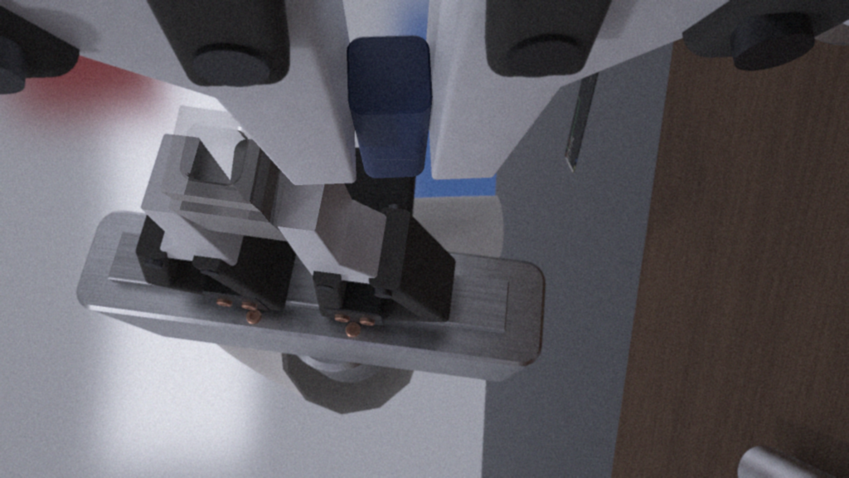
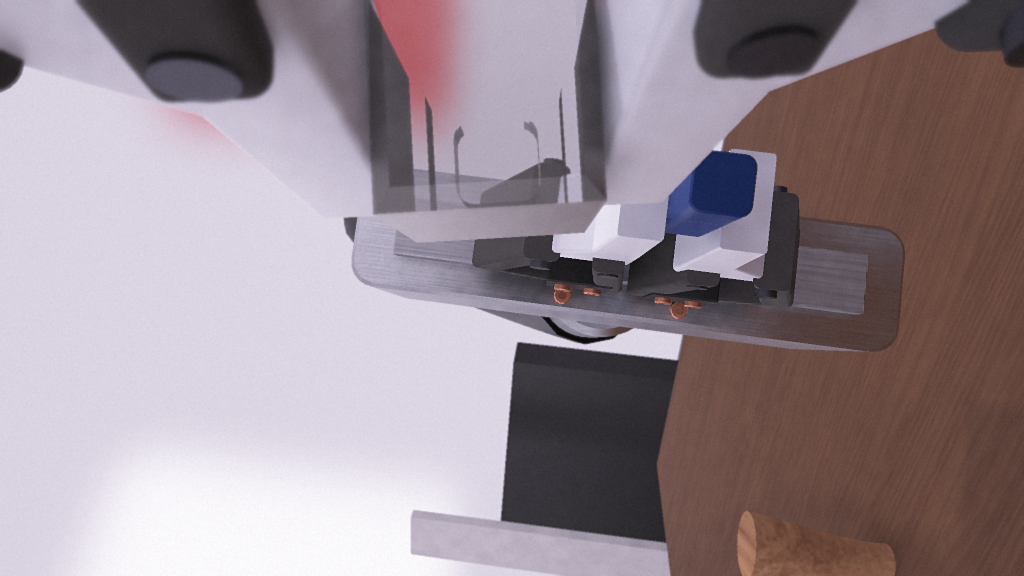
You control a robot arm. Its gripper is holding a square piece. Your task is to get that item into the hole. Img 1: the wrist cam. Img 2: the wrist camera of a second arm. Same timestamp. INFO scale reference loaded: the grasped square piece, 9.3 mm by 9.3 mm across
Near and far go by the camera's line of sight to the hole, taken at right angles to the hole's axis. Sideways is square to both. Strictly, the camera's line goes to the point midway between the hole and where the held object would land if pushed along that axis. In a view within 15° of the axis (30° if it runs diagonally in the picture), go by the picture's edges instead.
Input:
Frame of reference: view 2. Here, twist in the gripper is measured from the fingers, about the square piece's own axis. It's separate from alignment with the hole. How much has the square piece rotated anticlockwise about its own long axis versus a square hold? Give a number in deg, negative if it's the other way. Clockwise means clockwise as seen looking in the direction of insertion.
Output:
0
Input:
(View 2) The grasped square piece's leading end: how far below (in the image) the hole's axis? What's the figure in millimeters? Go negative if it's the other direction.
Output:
-0.7
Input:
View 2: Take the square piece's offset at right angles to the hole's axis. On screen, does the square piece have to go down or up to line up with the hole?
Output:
Down
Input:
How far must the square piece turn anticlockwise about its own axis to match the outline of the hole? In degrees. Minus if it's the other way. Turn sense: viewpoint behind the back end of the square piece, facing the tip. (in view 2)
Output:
-11
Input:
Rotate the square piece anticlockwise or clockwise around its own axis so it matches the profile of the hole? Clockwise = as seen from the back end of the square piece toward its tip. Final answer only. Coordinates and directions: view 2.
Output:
Clockwise
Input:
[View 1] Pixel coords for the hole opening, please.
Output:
[214, 153]
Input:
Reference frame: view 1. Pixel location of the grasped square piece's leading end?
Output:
[393, 148]
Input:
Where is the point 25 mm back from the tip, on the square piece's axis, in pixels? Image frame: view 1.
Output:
[389, 76]
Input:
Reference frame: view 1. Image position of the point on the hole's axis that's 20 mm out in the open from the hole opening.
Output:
[168, 108]
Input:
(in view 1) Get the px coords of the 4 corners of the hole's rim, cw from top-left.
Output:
[192, 122], [248, 130], [237, 184], [180, 176]
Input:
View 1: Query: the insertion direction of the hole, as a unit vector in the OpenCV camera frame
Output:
[-0.03, 0.18, 0.98]
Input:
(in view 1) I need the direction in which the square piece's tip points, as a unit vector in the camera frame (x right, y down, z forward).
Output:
[-0.03, 0.18, 0.98]
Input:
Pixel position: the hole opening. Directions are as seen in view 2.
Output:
[498, 170]
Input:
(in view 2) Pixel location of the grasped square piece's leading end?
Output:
[723, 182]
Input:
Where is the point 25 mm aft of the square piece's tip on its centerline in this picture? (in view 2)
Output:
[684, 209]
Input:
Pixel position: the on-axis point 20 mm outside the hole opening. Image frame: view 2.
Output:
[504, 197]
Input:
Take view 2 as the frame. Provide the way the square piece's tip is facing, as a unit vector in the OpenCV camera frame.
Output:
[-0.03, -0.05, -1.00]
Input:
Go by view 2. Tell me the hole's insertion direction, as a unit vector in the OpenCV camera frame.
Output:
[-0.03, -0.05, -1.00]
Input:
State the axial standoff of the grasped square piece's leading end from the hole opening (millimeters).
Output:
13.0 mm
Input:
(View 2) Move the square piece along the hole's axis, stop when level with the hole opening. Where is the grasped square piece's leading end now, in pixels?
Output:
[753, 163]
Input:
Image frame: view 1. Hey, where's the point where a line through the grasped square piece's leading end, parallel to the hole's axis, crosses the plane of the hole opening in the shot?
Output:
[395, 172]
